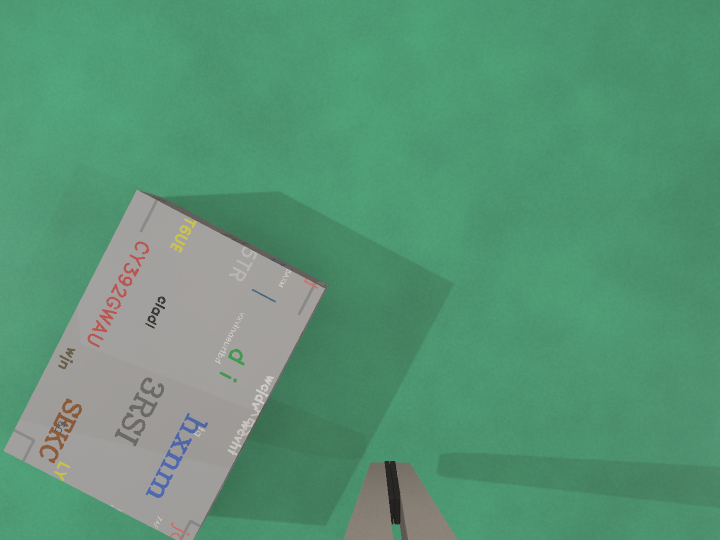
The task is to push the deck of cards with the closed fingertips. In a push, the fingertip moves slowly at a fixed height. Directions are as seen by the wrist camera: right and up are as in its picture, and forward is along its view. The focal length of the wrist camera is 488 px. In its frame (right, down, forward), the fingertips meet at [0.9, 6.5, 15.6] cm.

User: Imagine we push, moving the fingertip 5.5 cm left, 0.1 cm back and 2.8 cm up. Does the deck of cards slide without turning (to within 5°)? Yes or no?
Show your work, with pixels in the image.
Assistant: The push goes from [389, 472] to [216, 385].
In the image, it goes mostly left.
The center of mass is at [174, 363].
The push's line passes through the center of mass.
Pushing left, through the center of mass, slides it with almost no turn.
Answer: Yes
